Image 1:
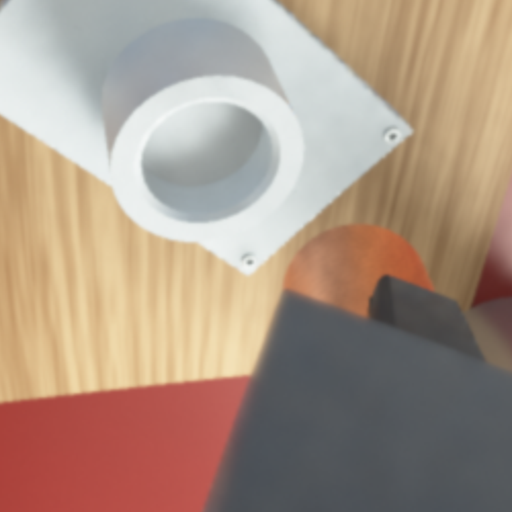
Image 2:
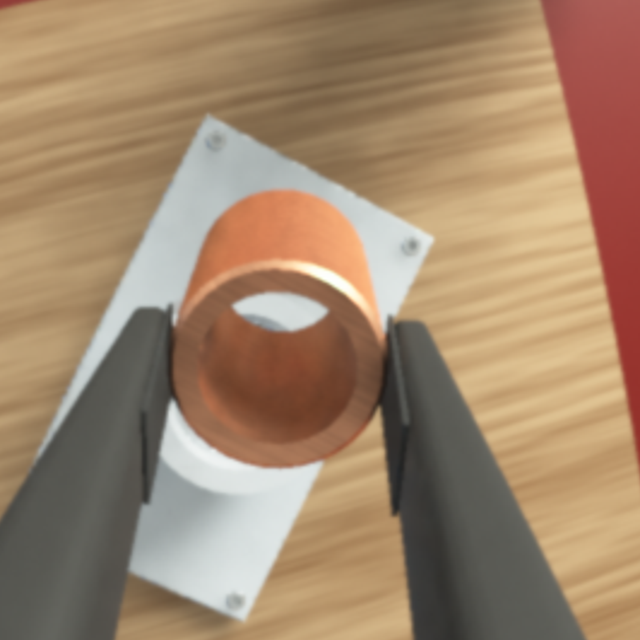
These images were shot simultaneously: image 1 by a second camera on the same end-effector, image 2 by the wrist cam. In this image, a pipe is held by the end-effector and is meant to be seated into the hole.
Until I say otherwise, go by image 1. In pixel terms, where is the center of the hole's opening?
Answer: (208, 163)

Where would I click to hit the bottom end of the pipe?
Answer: (355, 292)

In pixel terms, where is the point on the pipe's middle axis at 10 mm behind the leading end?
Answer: (359, 310)

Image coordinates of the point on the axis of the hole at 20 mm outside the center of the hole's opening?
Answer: (221, 206)

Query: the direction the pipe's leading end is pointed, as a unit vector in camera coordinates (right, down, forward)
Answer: [-0.15, -0.55, 0.82]

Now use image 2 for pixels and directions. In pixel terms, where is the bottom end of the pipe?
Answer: (282, 272)

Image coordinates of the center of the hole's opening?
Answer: (242, 392)

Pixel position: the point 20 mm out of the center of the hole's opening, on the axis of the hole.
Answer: (256, 400)

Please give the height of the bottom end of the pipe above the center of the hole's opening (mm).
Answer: 47

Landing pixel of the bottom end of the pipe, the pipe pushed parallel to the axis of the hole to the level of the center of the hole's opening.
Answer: (245, 274)

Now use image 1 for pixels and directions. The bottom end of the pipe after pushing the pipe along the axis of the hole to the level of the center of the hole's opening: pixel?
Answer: (307, 182)

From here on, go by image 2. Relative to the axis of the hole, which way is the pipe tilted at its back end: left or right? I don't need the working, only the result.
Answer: Left

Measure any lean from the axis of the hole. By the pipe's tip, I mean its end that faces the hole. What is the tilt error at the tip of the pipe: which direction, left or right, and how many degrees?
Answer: Right, 11°

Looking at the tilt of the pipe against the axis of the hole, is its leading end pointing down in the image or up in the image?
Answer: Up

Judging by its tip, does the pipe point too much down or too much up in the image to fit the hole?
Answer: up

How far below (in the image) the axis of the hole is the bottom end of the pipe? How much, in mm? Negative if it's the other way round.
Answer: -29

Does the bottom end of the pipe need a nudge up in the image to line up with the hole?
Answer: No
